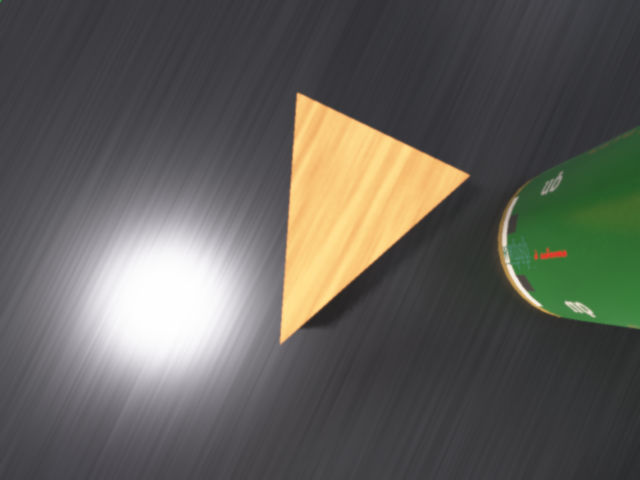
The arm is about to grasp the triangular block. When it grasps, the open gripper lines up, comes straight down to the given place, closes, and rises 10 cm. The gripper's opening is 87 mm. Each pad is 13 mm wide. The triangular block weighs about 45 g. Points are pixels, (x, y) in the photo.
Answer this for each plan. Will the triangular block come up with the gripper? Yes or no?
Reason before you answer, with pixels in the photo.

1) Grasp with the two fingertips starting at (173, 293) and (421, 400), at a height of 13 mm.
Way in: clear.
The fingers overlap it by 31 mm from their tips.
Width at the pads: 7 mm
Once gripped, the pads press on it about 25° from head-on.
Weight: about 45 g
Center of mass: (345, 212), 40 mm horizontally from the middle of where it's gripped
The pads can hold that.
Answer: Yes
